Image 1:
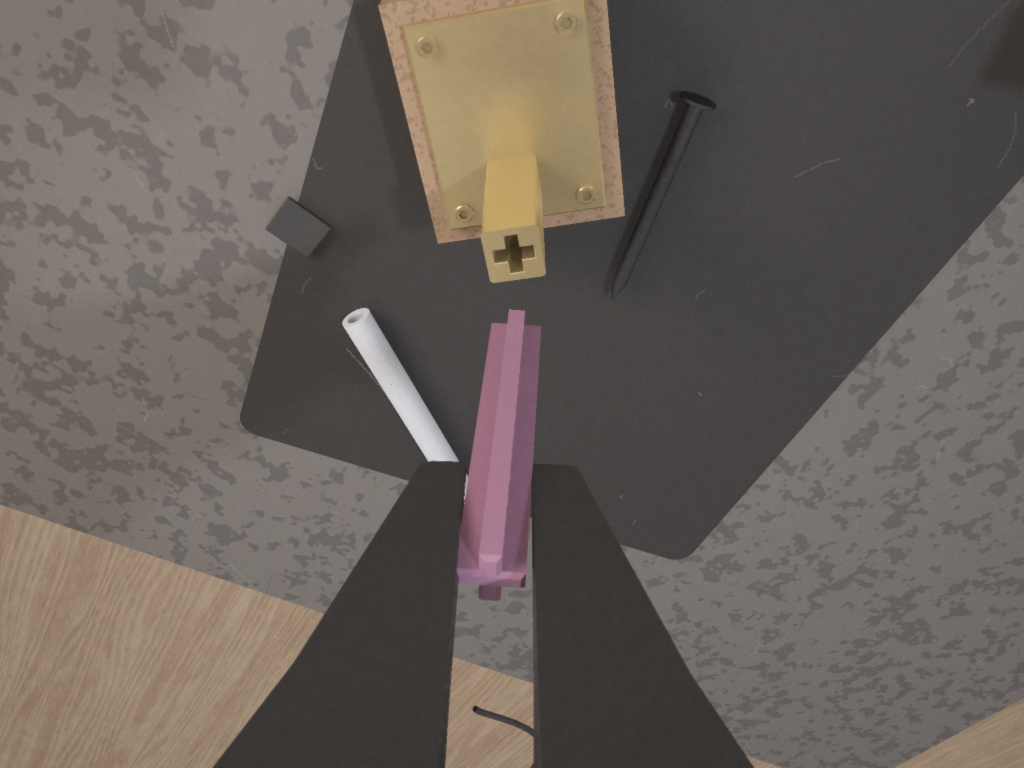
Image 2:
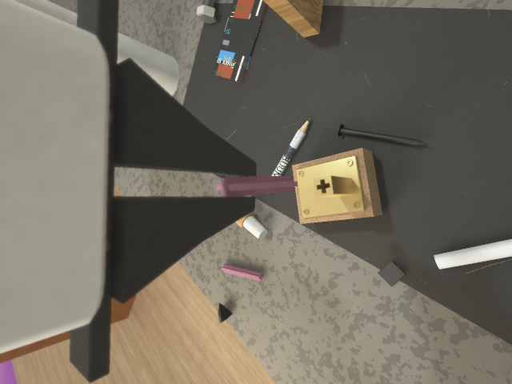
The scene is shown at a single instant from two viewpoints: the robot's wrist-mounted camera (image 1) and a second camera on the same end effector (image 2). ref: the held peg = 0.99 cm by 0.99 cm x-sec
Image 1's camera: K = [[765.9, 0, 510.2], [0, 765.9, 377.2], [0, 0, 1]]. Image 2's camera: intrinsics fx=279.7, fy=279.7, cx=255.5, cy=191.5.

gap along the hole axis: 38.8 mm
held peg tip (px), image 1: (516, 328)
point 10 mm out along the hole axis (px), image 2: (317, 185)
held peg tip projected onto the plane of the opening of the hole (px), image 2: (318, 185)
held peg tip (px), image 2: (291, 183)
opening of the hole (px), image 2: (323, 186)
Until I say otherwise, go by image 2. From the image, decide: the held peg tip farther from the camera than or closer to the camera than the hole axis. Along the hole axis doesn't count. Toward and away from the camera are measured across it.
farther
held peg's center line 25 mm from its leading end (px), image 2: (268, 184)
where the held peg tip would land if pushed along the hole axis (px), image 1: (517, 239)
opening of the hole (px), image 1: (513, 254)
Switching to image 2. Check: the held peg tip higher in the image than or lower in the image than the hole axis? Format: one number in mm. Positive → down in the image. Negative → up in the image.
-0.6
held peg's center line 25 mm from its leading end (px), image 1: (507, 408)
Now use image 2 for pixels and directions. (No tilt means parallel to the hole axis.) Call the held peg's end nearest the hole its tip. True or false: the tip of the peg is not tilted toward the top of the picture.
False
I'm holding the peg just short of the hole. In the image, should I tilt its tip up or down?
Down
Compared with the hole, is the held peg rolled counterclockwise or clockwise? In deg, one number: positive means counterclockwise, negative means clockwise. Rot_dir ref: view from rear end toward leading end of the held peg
-11
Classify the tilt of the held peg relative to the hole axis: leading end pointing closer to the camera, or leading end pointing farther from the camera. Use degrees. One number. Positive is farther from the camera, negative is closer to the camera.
1
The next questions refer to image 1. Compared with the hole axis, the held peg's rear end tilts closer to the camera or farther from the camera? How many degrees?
1 deg farther
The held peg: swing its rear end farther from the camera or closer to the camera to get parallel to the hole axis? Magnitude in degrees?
1 deg closer
